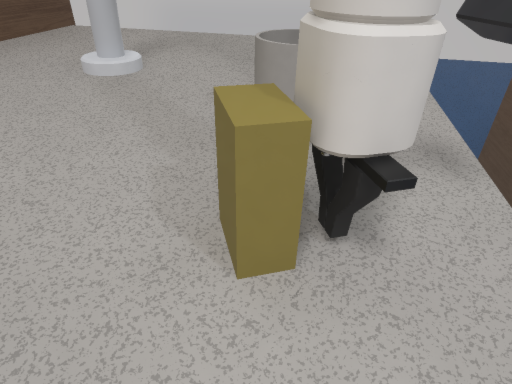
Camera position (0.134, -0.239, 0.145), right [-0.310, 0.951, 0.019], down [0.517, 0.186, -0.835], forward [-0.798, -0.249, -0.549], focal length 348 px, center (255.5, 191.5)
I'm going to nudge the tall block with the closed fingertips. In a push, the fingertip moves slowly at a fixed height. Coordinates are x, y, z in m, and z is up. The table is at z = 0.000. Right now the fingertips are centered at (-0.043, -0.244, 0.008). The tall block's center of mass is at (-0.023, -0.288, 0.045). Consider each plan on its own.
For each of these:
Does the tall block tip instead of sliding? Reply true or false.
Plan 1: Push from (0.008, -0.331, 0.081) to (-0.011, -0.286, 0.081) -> true
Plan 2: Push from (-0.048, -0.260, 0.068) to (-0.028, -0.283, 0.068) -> true
